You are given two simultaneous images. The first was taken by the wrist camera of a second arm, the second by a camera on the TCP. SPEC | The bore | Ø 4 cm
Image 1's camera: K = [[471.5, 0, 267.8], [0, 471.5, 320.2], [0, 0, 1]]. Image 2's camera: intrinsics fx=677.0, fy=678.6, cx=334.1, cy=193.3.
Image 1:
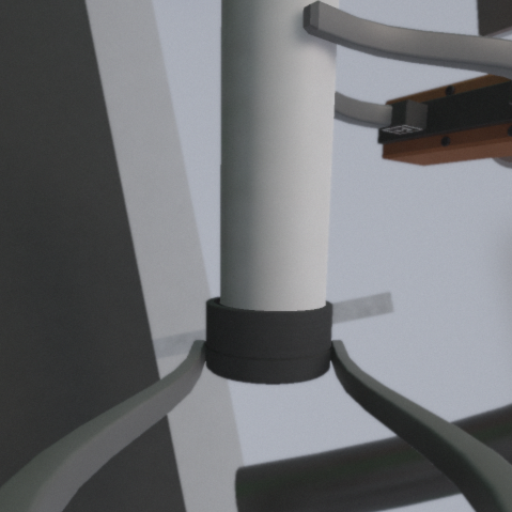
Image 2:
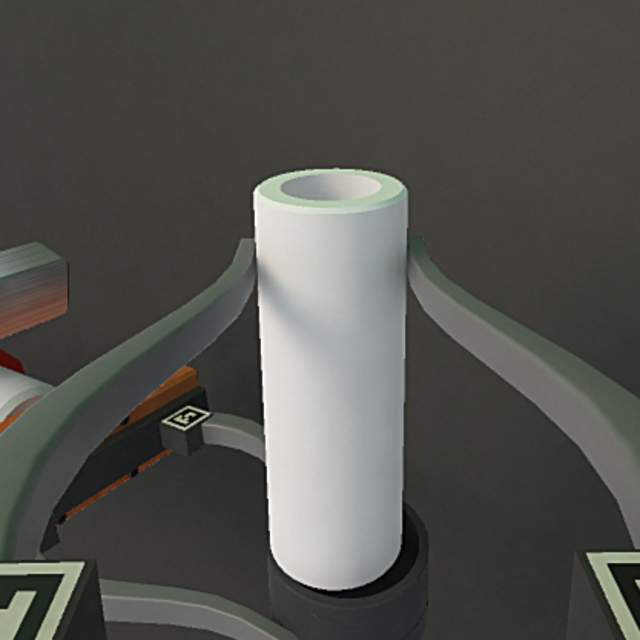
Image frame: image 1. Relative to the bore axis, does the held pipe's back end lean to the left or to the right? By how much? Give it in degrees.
0°

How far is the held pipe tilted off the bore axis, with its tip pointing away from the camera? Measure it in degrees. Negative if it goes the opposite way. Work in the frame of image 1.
0

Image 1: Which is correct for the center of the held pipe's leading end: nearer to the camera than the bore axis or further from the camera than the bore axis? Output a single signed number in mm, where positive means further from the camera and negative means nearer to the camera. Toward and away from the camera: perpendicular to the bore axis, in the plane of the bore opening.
-3.4

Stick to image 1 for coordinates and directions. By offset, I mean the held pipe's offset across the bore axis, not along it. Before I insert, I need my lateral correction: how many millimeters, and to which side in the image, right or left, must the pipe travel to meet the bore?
1.2 mm, left

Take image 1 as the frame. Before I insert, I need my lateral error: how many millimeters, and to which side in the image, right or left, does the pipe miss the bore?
1.2 mm, right
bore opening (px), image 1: x=269, y=301
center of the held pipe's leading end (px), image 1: x=272, y=302
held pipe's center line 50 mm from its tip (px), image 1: x=276, y=154
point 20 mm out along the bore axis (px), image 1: x=270, y=245
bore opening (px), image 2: x=348, y=538
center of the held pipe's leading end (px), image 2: x=335, y=534
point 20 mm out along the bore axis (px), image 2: x=347, y=478
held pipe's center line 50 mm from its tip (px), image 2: x=333, y=378
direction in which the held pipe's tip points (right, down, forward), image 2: [0.01, 0.96, 0.28]
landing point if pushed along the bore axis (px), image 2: x=335, y=535
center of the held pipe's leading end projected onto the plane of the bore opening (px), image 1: x=272, y=303
